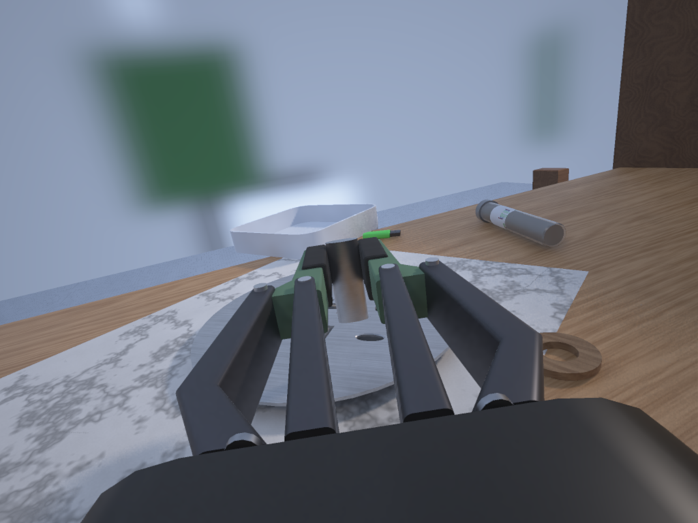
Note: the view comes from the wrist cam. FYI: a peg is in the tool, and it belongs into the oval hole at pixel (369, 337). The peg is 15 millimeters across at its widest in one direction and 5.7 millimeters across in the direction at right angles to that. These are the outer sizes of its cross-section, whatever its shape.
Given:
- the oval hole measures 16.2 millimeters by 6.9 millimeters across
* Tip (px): (353, 319)
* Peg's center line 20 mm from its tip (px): (347, 281)
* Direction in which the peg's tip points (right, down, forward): [0.15, 0.95, 0.27]
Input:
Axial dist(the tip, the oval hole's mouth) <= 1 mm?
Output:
No
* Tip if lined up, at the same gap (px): (364, 301)
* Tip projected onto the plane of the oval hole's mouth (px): (360, 357)
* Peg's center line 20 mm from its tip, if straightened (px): (347, 282)
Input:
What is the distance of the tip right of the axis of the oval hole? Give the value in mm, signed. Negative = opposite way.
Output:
-6.8
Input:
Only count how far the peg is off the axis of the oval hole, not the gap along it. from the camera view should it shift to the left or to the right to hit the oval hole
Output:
to the right
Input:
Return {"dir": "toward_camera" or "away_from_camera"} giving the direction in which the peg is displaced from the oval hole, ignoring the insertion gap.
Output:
{"dir": "toward_camera"}
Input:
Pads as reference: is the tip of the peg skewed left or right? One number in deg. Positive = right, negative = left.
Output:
0
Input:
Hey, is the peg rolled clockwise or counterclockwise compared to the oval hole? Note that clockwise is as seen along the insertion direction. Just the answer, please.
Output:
Counterclockwise
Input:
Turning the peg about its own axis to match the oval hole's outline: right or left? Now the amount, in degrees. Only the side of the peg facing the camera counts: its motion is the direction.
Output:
23 degrees left
